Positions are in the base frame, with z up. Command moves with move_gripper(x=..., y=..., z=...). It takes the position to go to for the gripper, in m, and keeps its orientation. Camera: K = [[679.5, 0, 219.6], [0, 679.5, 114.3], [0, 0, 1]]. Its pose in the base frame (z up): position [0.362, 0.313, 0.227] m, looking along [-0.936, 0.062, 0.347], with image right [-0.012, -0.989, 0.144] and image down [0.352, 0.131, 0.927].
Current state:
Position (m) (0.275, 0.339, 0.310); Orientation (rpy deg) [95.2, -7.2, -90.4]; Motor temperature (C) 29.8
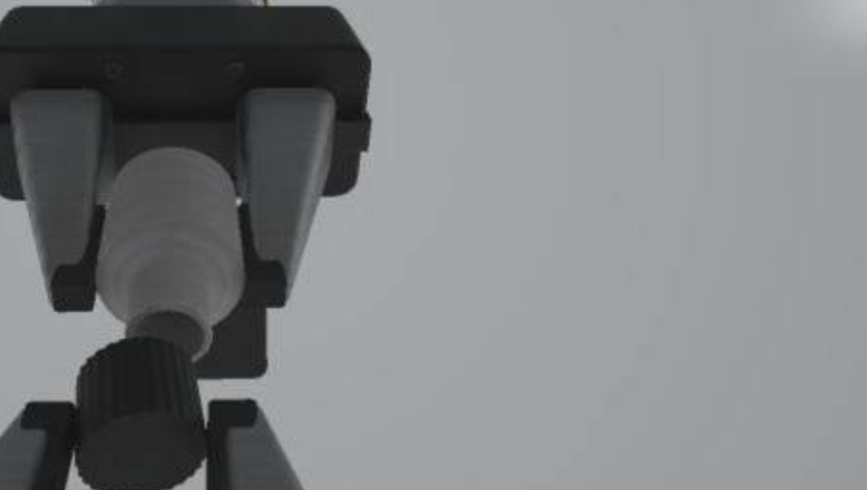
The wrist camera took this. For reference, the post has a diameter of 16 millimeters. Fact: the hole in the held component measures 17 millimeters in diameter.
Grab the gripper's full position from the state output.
(0.275, 0.339, 0.310)

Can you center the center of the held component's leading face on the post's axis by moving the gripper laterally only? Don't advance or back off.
move_gripper(x=0.275, y=0.333, z=0.309)
